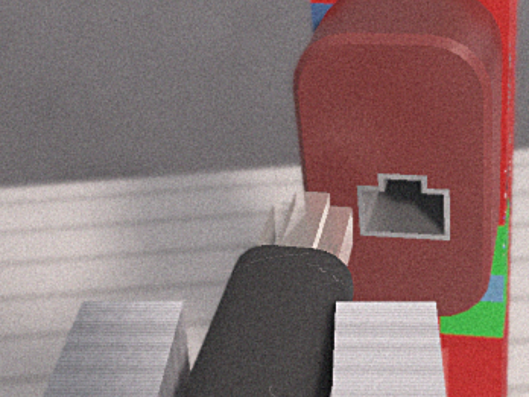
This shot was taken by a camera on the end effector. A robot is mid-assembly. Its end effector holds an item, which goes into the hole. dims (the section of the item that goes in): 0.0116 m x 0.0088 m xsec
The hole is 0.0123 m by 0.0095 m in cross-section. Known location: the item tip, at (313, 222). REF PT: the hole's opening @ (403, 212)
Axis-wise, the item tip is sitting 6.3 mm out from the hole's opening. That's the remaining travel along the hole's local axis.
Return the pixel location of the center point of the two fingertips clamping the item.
(263, 350)

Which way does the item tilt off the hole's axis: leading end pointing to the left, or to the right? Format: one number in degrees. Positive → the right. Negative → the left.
-3

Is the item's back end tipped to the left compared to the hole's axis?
No

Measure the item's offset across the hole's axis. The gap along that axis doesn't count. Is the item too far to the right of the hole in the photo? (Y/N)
N

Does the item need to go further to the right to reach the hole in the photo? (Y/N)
Y

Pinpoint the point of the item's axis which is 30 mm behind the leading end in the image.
(270, 355)

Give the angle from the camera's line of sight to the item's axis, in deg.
35°

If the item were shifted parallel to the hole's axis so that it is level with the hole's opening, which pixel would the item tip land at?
(323, 200)

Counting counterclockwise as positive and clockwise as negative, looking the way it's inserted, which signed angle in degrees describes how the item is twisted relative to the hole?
-4°

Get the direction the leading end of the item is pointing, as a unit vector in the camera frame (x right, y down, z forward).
[0.13, -0.56, 0.82]
